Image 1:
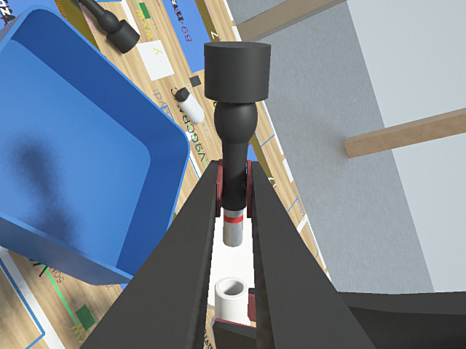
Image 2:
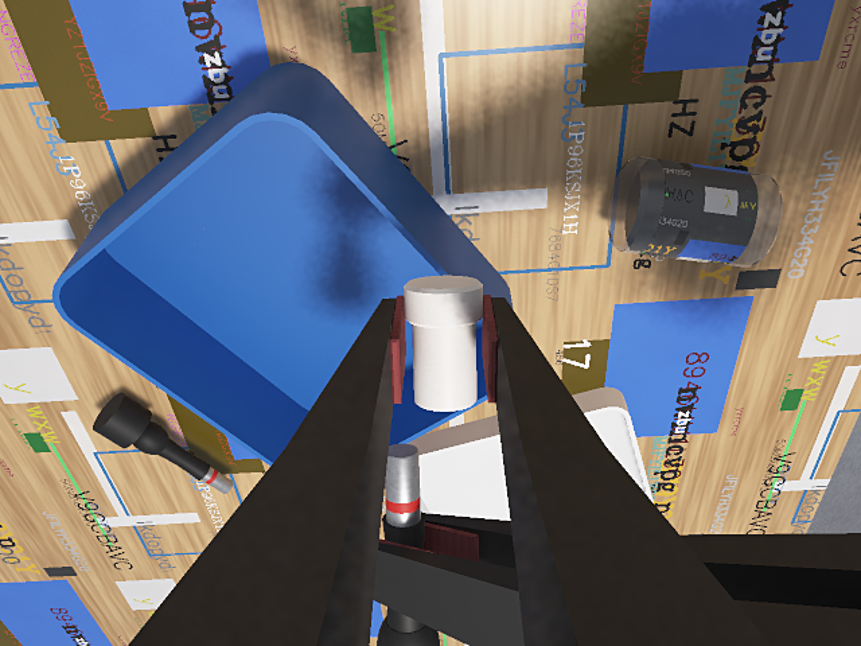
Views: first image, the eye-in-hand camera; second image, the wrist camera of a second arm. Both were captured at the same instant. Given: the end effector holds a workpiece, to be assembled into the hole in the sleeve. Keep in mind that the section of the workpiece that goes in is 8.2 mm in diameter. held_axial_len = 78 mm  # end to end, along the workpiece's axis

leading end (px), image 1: [232, 241]
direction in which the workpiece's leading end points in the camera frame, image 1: [-0.02, 0.91, 0.40]
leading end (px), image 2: [401, 450]
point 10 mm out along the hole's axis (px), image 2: [446, 443]
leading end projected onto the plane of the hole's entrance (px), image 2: [399, 394]
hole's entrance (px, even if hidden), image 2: [445, 400]
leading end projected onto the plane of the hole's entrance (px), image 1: [232, 268]
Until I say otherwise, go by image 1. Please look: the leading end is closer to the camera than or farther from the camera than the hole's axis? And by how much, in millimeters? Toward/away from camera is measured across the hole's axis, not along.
12 mm farther
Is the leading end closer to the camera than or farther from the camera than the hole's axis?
farther
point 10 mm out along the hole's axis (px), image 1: [231, 266]
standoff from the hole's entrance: 14 mm
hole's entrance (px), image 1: [231, 286]
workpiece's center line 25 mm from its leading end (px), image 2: [404, 547]
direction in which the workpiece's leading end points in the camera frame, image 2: [-0.02, -0.97, -0.24]
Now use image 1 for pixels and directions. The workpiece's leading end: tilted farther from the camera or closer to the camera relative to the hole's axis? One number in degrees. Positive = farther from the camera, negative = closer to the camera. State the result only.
0.0
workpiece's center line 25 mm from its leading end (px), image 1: [234, 187]
